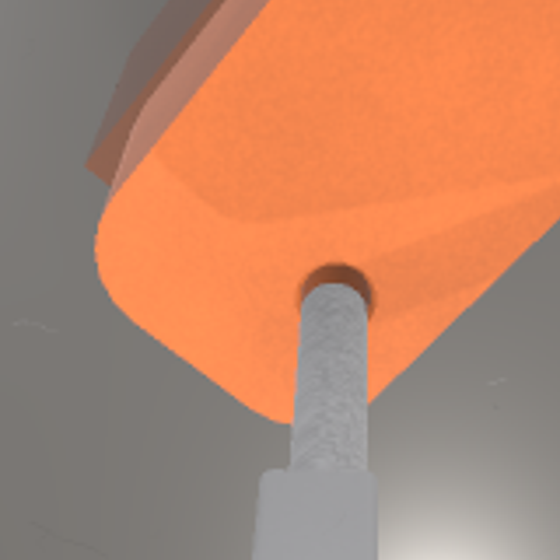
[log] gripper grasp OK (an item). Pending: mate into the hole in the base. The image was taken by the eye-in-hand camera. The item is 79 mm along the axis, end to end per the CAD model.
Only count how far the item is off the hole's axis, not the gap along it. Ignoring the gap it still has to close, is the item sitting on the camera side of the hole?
No
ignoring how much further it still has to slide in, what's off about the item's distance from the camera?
it's too far
